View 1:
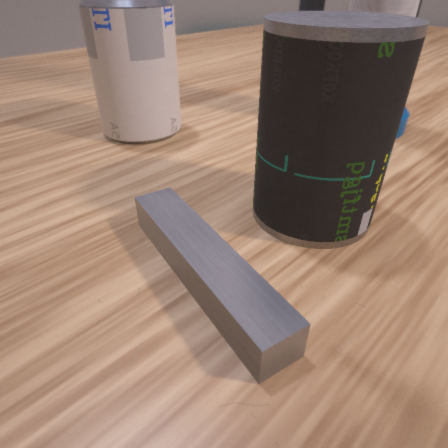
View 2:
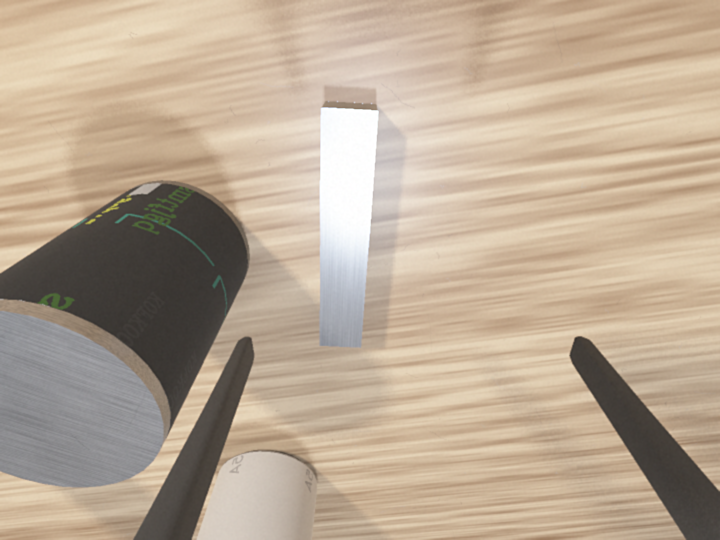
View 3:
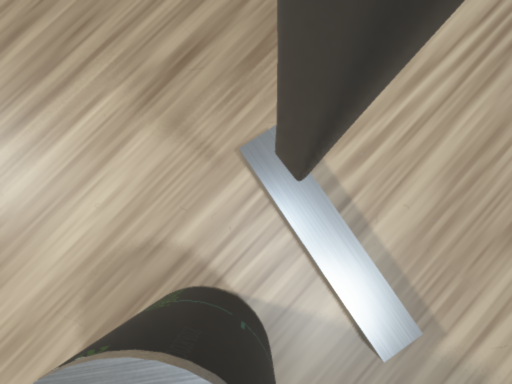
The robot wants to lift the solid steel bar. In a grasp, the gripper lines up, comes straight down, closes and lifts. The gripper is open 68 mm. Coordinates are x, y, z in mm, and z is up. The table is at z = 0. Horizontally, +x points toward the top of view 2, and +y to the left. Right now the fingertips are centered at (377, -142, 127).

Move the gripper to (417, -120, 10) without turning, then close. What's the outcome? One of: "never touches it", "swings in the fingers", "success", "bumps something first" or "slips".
never touches it
